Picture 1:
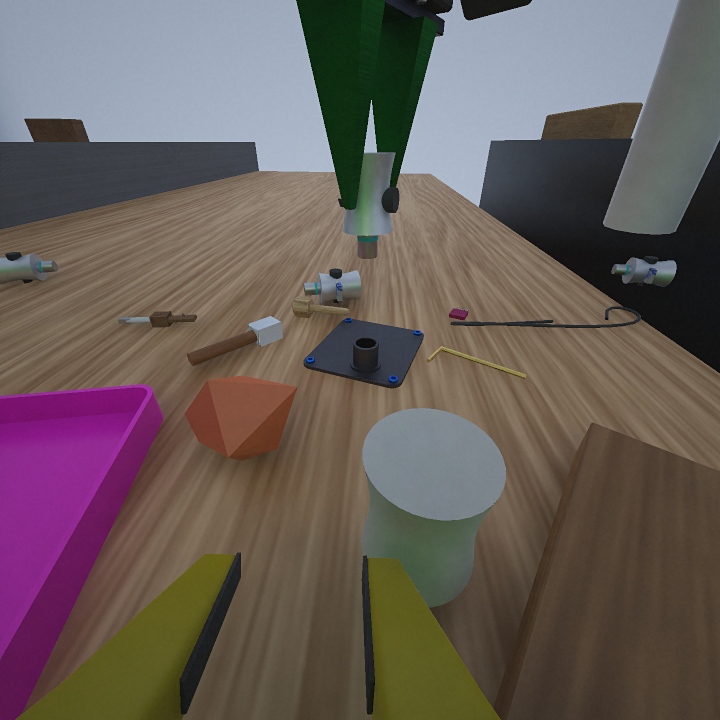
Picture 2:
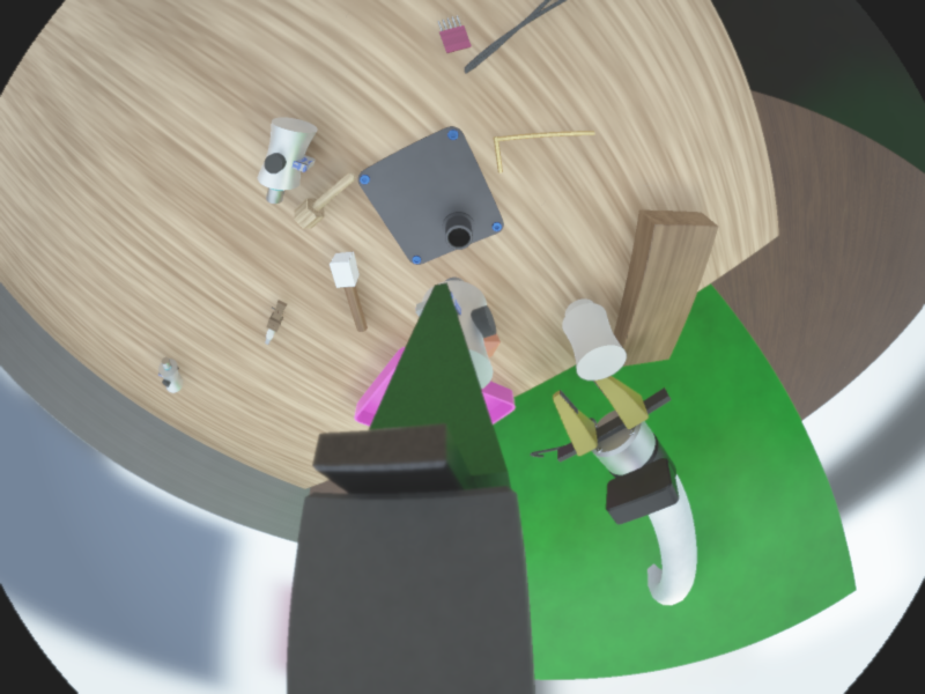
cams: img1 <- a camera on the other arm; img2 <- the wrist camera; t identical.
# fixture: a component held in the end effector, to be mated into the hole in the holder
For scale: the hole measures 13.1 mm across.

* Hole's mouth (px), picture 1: (365, 342)
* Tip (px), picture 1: (367, 256)
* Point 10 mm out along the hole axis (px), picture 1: (366, 329)
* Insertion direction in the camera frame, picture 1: [-0.01, 0.84, 0.54]
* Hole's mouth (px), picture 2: (458, 238)
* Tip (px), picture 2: (454, 286)
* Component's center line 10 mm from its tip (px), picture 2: (454, 300)
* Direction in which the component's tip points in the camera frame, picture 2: [0.00, -0.72, 0.69]
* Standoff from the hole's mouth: 54.7 mm
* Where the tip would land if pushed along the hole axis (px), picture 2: (453, 233)
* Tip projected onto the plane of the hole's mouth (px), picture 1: (366, 339)
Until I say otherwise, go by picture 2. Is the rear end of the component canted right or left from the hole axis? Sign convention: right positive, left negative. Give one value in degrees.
-1
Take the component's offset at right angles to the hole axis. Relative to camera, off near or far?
Near
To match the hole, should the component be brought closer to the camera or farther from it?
Farther
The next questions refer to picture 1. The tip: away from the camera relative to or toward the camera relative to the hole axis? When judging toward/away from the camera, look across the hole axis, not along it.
Away
